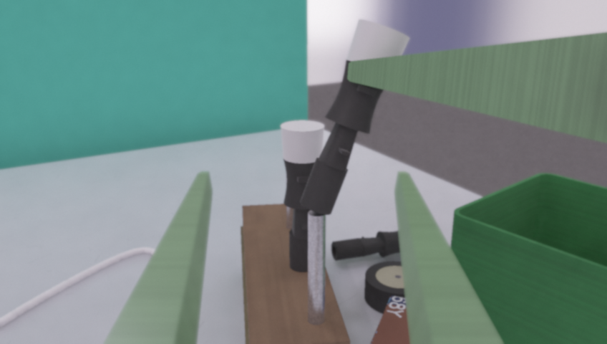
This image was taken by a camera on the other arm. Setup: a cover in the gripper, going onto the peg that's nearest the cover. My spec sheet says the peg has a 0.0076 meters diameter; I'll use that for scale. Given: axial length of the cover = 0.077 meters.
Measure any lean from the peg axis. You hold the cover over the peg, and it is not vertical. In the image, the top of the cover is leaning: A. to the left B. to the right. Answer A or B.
B
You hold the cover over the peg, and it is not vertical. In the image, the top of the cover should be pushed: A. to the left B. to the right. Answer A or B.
A
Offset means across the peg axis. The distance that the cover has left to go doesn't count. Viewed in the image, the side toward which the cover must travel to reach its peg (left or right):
Right
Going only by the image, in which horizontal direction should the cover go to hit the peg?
Rightward
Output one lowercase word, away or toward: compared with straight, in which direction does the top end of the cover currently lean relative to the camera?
away
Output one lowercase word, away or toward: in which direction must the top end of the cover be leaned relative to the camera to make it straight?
toward
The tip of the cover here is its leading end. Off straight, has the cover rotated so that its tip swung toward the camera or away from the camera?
Toward the camera
